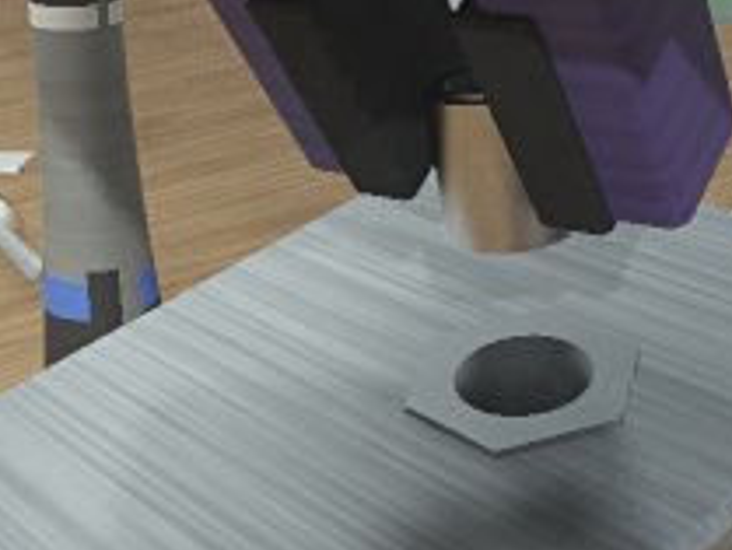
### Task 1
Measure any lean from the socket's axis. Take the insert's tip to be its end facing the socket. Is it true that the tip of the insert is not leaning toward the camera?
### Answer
No
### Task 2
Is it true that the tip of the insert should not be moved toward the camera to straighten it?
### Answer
Yes
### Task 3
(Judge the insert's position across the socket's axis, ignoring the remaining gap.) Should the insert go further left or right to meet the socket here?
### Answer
left
